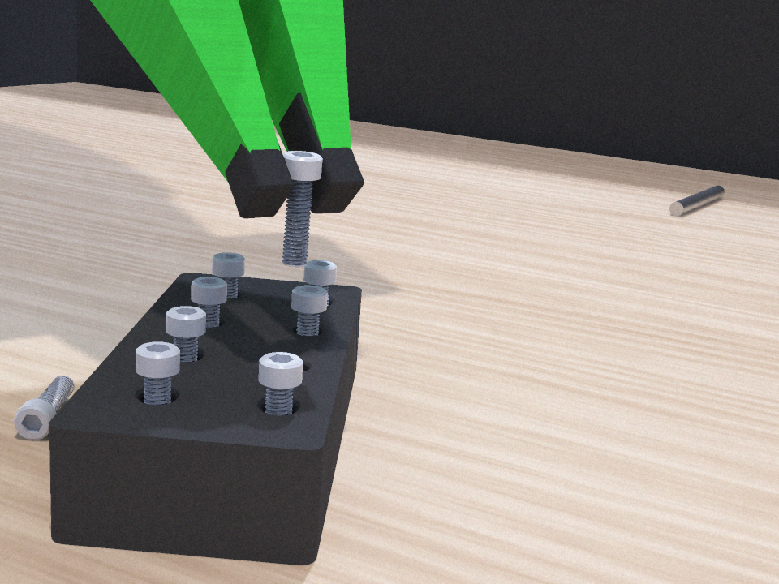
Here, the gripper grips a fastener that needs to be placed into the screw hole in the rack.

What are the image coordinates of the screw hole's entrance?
[294, 365]
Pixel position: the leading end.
[294, 263]
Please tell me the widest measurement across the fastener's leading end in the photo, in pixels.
24
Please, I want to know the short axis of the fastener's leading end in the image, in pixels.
7
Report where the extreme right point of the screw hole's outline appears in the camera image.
[309, 366]
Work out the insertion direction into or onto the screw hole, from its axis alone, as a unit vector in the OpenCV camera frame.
[-0.07, 0.96, 0.28]
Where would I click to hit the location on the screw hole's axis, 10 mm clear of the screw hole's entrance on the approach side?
[297, 318]
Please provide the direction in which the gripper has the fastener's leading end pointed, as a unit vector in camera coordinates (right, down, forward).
[-0.10, 0.94, 0.32]
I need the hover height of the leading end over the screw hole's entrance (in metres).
0.0205
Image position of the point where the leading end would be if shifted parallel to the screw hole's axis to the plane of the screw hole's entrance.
[289, 361]
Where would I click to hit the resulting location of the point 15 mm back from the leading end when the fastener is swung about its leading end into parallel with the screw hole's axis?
[298, 188]
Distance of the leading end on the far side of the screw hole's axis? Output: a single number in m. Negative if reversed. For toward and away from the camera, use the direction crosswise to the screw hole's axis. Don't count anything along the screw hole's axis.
0.0022
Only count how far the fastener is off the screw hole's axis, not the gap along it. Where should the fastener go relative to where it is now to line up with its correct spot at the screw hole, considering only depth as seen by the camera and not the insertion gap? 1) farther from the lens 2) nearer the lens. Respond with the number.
2
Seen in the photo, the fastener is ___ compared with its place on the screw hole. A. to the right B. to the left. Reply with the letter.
B
